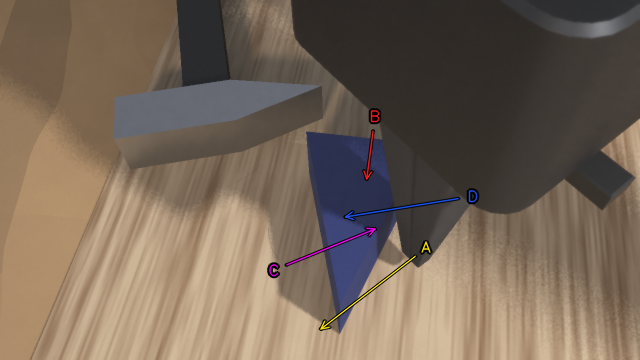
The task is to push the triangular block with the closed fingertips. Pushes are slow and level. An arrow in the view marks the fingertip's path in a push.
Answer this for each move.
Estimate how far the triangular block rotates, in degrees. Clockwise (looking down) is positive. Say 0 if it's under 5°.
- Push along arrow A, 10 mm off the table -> 13
